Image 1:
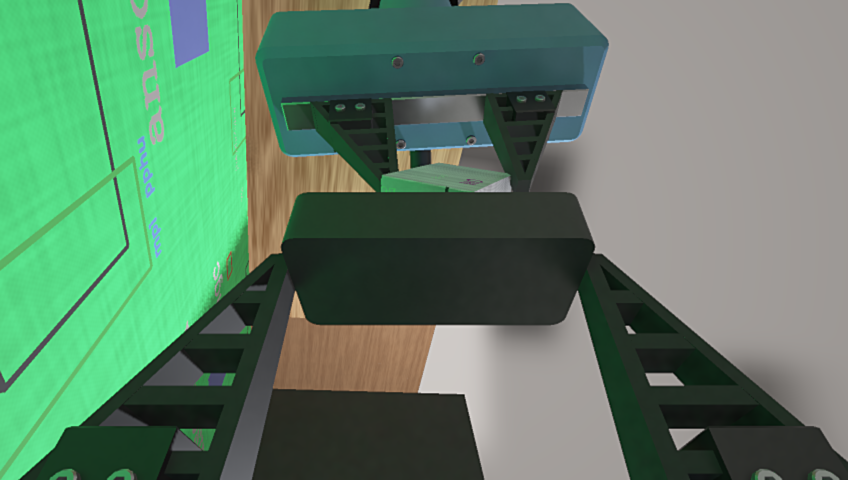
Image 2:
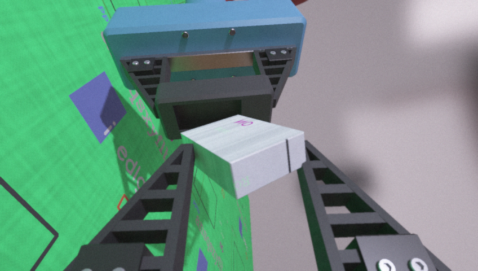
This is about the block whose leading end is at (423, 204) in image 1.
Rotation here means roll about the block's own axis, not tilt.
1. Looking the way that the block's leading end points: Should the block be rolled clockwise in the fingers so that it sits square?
Yes
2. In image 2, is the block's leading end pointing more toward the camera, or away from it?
Away
